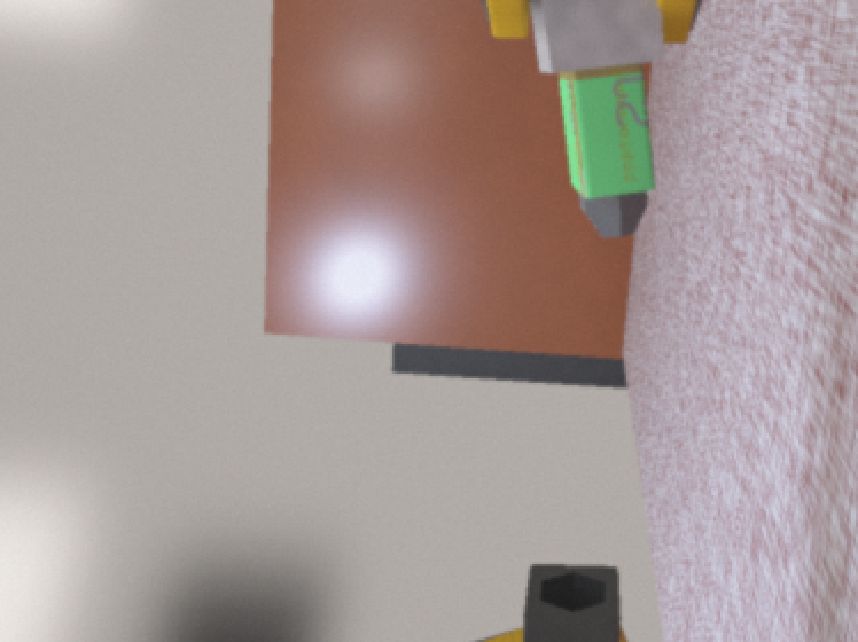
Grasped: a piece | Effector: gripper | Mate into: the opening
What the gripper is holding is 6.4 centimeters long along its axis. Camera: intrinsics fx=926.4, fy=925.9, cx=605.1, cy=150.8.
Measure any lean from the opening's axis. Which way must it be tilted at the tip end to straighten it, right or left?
left
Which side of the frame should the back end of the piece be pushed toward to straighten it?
Right
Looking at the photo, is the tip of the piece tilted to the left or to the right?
To the right.
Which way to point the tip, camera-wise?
Toward the camera.
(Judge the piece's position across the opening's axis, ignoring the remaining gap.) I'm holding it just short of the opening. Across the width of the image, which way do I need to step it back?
To the left.
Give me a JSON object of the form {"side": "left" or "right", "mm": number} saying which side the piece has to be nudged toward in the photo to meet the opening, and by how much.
{"side": "left", "mm": 5.4}
